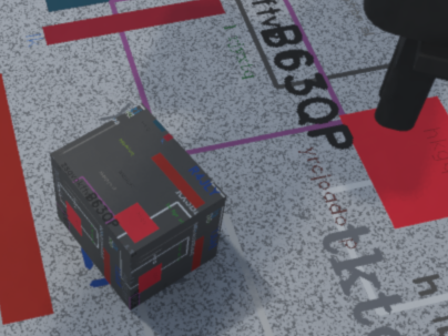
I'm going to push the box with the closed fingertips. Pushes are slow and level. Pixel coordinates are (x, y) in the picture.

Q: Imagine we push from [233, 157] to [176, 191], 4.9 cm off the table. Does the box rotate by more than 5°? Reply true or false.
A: true
